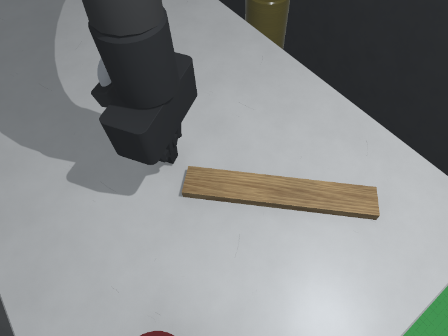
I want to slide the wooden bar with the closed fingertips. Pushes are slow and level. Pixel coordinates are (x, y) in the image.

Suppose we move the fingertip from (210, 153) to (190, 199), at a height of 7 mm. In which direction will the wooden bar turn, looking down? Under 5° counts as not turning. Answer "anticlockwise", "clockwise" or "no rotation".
anticlockwise

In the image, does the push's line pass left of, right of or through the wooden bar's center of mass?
Left of it

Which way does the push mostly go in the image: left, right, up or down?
down
